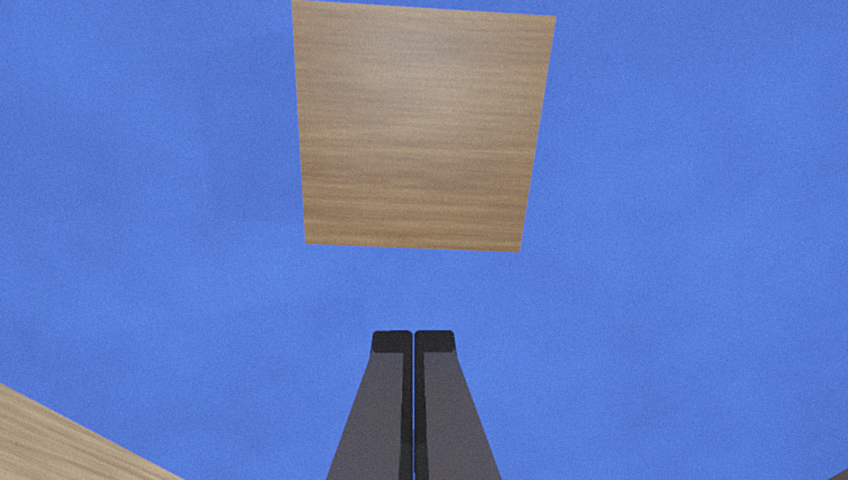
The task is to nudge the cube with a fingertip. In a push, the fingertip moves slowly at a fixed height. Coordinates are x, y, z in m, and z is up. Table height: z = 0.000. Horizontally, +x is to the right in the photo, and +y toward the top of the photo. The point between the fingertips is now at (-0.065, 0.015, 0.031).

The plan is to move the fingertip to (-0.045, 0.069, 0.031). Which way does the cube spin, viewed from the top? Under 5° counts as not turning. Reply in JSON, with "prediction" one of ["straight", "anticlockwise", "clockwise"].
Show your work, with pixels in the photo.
The push goes from (413, 356) to (501, 156).
In the photo, it goes mostly up.
The center of mass is at (417, 121). Projected to the push's height, it's at (418, 128).
The push's line passes right of the center of mass.
Pushing up, right of the center of mass, turns it counterclockwise.
Answer: {"prediction": "anticlockwise"}
